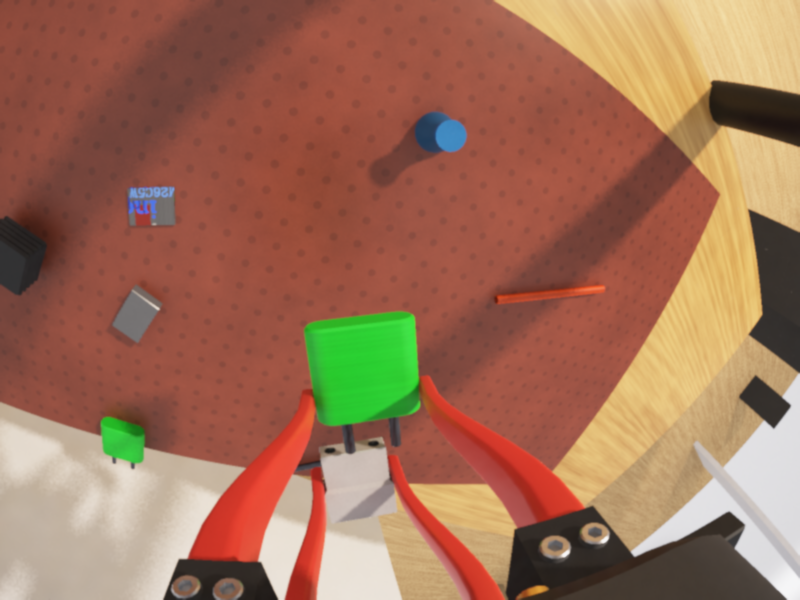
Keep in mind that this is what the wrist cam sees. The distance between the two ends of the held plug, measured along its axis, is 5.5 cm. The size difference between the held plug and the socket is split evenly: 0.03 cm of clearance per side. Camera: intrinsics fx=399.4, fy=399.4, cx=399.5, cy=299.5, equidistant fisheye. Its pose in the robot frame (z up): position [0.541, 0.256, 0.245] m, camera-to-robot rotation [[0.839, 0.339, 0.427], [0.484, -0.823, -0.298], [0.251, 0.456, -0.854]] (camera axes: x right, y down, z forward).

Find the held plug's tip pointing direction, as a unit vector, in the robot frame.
[0.48, -0.83, 0.27]
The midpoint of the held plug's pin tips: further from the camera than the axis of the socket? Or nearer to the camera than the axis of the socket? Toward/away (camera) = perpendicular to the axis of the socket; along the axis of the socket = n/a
Nearer
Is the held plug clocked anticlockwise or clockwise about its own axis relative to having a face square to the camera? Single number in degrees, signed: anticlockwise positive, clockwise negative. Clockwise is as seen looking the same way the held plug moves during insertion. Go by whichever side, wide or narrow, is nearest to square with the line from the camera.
+4.8
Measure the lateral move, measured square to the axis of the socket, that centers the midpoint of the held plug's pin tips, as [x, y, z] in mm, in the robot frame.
[-6.1, -6.2, -8.0]
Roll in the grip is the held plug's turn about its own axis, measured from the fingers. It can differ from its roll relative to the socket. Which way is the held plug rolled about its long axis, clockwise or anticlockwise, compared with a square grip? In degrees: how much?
4.6° anticlockwise
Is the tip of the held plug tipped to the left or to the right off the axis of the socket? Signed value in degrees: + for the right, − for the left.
-0.4
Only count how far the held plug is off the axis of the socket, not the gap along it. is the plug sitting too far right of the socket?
yes
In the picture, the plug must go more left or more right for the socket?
More left
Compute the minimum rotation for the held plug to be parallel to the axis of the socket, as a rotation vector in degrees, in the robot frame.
[0, 0, 0]
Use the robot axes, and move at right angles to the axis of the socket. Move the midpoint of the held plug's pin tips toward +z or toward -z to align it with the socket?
-z
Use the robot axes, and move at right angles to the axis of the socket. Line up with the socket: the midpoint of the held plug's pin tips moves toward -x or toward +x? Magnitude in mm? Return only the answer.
6.1 mm -x
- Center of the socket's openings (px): (351, 447)
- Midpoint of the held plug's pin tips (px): (373, 448)
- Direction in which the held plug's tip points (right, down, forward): [0.07, 0.97, 0.22]
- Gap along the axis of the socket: 2.8 mm
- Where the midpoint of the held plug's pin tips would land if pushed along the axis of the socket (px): (374, 454)
